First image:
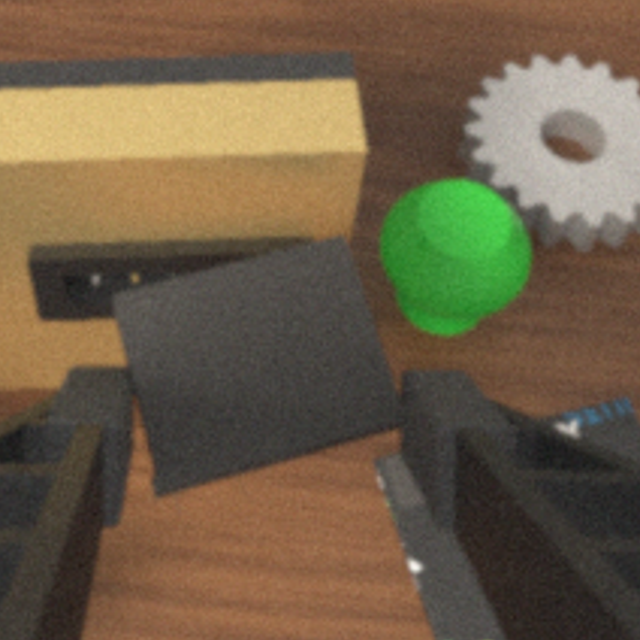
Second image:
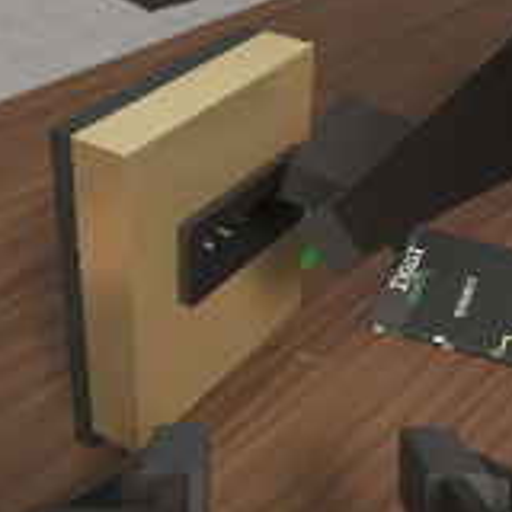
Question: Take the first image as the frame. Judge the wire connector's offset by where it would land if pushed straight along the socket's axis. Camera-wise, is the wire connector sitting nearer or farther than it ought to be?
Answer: nearer
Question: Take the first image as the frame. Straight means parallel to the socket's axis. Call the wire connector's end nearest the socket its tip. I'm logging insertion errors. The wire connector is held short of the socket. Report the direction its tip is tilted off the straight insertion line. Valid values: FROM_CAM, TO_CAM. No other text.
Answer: TO_CAM
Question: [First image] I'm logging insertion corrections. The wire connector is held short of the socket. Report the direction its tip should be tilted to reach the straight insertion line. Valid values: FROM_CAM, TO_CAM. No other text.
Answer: FROM_CAM
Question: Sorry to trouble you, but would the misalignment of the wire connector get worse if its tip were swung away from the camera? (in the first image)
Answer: No
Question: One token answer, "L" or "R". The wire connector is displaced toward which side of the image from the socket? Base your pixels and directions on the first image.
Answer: R
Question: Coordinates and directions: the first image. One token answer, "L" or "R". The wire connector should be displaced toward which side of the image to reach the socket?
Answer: L
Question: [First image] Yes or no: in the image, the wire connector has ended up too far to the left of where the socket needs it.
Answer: No
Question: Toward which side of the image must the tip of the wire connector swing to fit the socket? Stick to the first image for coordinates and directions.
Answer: Right
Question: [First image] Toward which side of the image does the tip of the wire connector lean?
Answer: Left
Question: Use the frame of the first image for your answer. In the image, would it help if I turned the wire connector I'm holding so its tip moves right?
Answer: Yes
